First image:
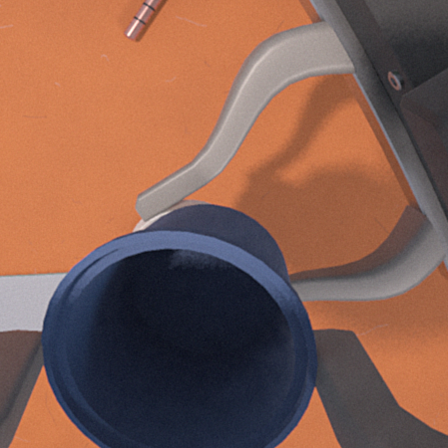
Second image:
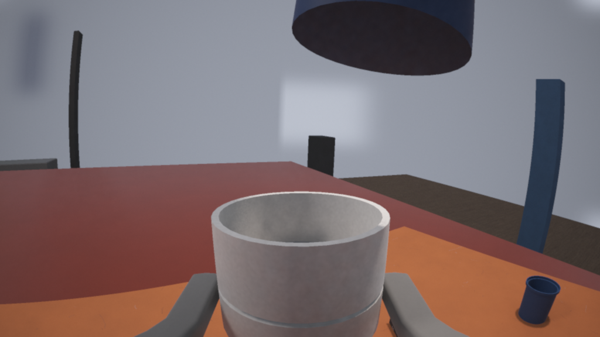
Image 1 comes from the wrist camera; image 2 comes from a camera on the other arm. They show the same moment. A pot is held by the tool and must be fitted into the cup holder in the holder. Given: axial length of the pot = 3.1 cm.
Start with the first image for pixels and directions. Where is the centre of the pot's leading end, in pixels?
[206, 283]
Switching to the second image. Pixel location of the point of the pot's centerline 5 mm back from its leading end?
[384, 18]
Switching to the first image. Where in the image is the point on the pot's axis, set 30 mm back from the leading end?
[174, 364]
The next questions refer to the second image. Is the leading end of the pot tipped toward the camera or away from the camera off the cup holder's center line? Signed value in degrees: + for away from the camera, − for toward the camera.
-7.3
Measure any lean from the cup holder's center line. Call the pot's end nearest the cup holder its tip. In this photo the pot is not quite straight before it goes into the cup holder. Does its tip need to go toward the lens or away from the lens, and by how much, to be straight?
Away from the lens, 7.3°
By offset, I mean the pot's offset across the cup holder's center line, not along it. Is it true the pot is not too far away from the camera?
Yes
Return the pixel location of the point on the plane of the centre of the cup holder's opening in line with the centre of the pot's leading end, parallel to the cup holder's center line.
[377, 228]
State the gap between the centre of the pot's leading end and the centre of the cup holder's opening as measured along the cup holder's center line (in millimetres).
28.8 mm
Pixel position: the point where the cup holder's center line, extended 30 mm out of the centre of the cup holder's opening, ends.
[300, 50]
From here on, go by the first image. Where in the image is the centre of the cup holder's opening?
[190, 294]
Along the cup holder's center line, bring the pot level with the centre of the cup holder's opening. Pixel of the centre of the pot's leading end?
[199, 230]
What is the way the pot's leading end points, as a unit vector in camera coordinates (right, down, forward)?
[0.21, -0.10, 0.97]
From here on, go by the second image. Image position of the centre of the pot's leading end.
[381, 46]
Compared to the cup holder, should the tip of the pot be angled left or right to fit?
Right.
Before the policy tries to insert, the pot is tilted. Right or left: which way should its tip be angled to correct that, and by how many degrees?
Right, 9.1 degrees
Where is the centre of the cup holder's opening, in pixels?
[300, 211]
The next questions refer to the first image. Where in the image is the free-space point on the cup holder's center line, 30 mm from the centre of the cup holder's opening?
[194, 364]
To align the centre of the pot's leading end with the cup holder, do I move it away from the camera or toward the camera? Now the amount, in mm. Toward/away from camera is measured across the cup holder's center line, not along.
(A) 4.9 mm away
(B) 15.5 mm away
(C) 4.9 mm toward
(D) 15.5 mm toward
B
